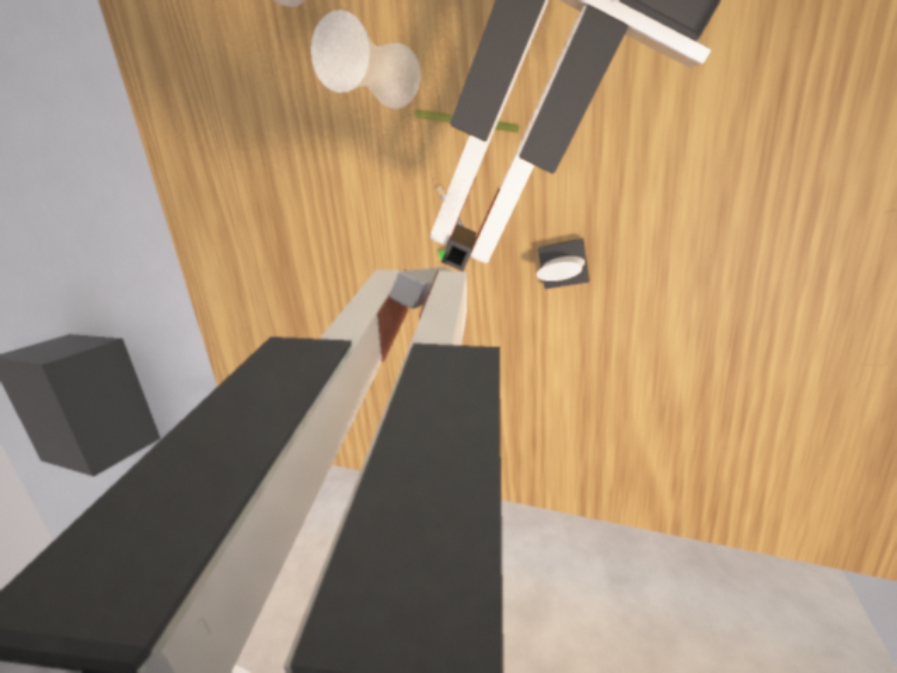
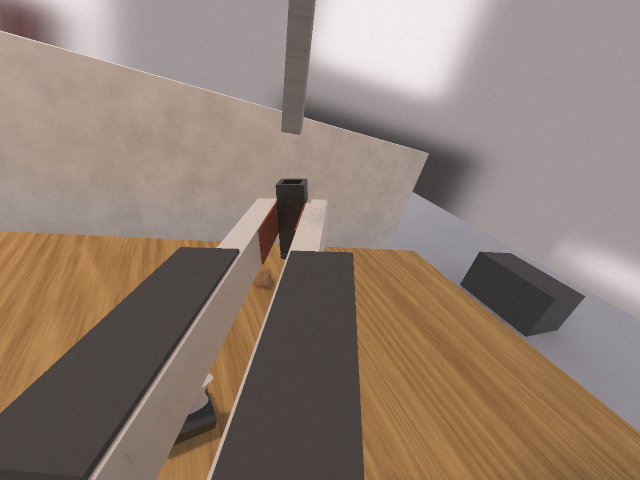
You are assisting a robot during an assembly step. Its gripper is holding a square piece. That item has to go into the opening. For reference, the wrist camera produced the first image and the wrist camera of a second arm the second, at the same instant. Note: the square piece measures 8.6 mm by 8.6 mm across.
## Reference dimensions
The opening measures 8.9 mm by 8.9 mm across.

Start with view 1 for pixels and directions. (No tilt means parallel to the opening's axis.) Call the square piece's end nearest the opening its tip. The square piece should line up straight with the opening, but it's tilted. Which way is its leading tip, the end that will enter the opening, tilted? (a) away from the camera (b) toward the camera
a
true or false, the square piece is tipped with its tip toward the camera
false
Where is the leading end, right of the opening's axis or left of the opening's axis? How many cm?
Left, 0.1 cm
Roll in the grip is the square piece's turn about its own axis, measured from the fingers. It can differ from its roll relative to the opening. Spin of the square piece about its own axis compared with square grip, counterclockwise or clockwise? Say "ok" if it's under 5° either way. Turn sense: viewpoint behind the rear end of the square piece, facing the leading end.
Clockwise
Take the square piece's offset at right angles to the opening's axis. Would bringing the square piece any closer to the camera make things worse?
No
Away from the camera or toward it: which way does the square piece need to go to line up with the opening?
toward
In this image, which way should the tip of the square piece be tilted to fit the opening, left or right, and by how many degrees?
Left, 8 degrees
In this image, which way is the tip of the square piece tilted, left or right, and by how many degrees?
Right, 8 degrees
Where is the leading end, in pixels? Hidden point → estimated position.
(448, 278)
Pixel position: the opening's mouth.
(456, 256)
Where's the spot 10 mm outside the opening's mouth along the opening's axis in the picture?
(454, 261)
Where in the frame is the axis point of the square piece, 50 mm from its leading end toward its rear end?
(426, 284)
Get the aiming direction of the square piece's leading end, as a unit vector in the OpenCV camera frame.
[0.16, -0.18, 0.97]
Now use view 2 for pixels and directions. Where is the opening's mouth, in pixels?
(292, 181)
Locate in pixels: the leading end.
(291, 130)
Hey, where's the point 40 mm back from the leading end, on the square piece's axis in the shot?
(300, 24)
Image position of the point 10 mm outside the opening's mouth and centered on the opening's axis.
(291, 160)
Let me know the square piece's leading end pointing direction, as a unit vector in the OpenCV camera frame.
[-0.14, 0.76, 0.63]
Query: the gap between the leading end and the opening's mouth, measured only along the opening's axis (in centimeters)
2.3 cm
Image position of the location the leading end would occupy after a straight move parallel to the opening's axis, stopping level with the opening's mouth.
(293, 179)
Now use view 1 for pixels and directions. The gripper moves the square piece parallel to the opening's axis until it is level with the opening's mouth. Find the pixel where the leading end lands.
(452, 264)
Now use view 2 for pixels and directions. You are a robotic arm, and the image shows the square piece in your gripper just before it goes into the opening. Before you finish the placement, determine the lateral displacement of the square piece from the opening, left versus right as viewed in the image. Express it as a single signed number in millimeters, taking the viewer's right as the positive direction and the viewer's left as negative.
+1 mm
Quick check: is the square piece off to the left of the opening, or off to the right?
It's off to the right.
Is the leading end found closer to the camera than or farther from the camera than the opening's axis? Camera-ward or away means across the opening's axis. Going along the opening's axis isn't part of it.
Farther
